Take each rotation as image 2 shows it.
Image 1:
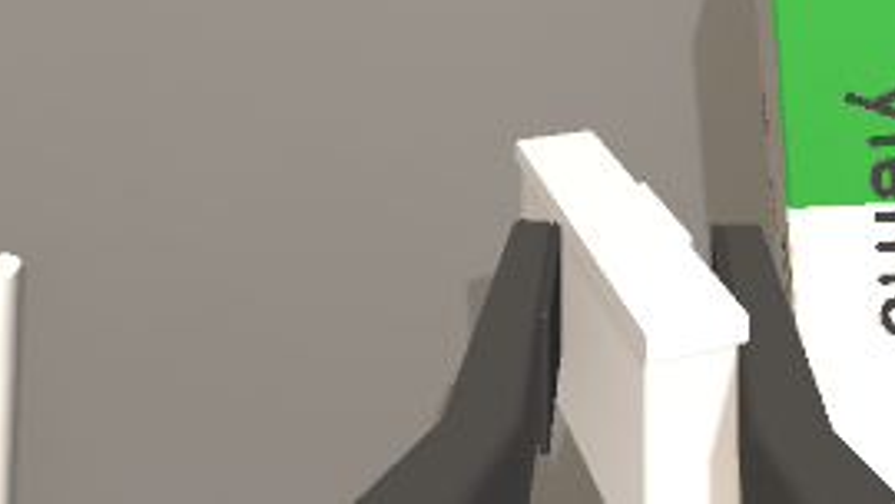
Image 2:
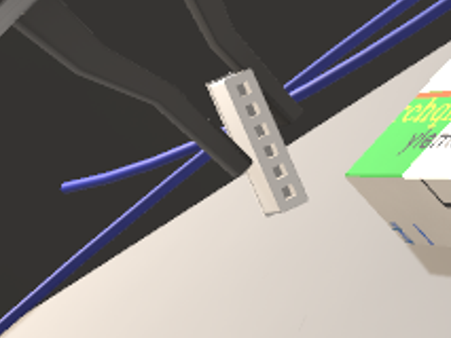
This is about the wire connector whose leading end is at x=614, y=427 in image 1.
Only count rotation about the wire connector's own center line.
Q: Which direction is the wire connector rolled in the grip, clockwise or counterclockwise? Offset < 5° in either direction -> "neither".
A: Clockwise
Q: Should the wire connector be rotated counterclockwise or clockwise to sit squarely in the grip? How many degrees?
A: 21.1° counterclockwise
